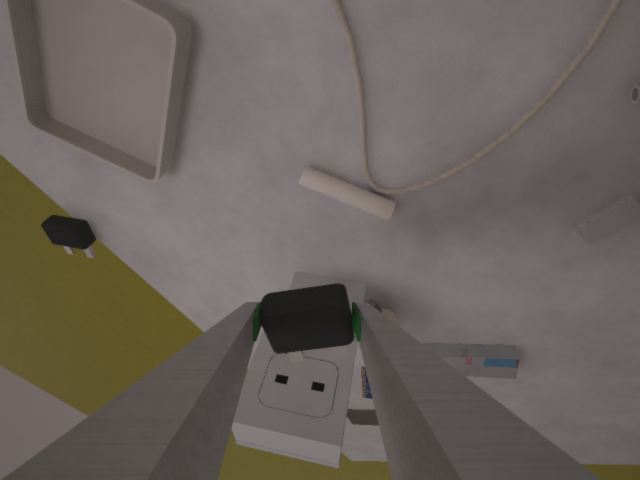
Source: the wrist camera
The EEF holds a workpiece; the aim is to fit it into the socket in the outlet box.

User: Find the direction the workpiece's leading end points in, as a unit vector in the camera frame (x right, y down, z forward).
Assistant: [0.18, 0.76, 0.62]
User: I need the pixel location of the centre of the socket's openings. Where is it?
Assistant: (299, 382)
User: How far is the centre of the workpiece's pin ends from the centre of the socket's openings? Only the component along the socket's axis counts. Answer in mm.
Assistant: 44 mm
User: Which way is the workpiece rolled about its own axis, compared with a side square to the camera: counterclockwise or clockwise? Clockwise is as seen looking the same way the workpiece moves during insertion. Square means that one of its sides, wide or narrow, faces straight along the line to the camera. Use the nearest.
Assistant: Clockwise
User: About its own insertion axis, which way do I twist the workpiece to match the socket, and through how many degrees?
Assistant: Clockwise, through 12.8 degrees.
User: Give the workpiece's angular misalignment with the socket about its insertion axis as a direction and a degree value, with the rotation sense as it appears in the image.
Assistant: anticlockwise 12.8 deg
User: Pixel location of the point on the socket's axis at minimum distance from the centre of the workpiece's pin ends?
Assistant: (297, 341)
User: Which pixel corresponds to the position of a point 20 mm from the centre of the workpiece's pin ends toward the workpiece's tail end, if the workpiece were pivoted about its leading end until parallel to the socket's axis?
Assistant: (320, 332)
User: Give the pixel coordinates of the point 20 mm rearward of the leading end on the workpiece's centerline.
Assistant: (312, 331)
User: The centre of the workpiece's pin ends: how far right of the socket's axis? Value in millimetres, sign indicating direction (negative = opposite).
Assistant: 11
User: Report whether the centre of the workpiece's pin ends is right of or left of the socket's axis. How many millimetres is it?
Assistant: Right, 11 mm
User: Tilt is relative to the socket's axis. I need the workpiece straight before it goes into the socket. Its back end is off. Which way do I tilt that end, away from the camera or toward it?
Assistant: Toward the camera.
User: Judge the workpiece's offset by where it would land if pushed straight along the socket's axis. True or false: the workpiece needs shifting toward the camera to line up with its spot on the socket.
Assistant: False
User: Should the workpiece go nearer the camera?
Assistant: No
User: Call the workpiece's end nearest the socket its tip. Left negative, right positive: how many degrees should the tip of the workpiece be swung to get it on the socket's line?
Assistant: -11.0°
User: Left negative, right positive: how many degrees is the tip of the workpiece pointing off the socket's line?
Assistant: 11.0°
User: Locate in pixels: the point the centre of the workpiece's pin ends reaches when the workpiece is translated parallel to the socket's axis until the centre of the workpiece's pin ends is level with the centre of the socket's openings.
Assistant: (319, 397)
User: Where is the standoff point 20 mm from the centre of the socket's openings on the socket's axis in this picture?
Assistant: (298, 365)
